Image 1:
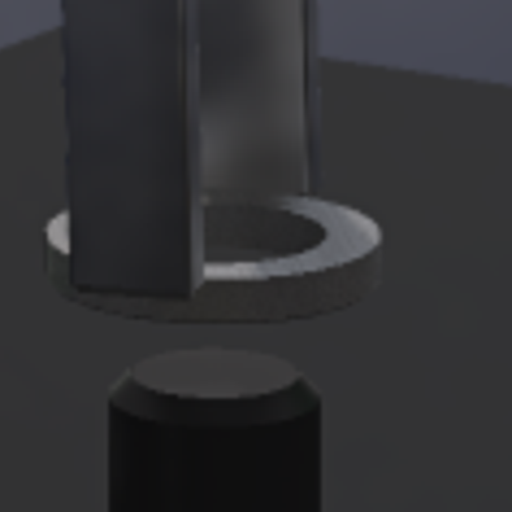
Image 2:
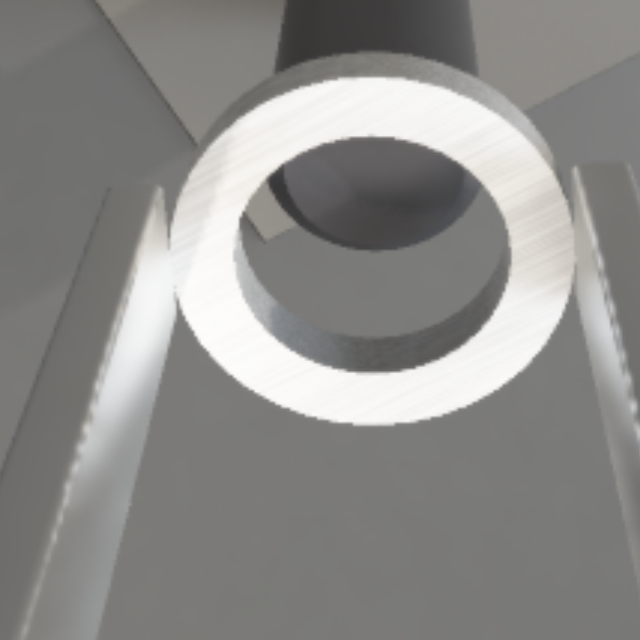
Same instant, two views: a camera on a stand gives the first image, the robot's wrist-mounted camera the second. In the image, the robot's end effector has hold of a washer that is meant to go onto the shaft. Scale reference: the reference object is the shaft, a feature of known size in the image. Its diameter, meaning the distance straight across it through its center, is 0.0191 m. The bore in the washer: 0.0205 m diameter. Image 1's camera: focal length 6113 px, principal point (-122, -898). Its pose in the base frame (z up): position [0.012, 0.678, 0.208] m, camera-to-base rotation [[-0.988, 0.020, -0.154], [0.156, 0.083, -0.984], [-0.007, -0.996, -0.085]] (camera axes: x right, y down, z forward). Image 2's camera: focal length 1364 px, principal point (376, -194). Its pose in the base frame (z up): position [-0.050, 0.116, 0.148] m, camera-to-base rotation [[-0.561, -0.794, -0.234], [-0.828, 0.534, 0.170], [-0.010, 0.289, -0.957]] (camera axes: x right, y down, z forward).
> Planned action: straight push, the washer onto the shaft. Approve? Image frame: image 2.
Yes. It's lined up and straight, so push it straight on.
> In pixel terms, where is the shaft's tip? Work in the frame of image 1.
(214, 373)
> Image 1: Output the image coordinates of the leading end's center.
(213, 278)
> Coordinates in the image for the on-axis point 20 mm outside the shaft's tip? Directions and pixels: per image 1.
(214, 152)
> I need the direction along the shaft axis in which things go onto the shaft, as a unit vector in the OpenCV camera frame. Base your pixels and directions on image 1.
[0.01, 1.00, 0.08]
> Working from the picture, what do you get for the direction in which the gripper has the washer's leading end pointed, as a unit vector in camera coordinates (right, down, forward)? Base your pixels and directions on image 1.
[0.00, 1.00, 0.08]
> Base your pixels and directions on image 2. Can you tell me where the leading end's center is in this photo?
(372, 225)
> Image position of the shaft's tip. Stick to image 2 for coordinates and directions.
(374, 166)
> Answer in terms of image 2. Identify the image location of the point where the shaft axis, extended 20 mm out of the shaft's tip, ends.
(371, 324)
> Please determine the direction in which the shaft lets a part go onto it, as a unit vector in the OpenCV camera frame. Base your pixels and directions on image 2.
[0.01, -0.29, 0.96]
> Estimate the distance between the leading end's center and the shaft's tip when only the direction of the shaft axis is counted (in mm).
8.6 mm
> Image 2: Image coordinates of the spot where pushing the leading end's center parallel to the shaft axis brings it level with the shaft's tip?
(374, 165)
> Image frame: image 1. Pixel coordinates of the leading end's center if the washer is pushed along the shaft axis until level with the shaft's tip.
(213, 372)
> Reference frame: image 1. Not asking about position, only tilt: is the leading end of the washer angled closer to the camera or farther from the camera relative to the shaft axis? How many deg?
0°
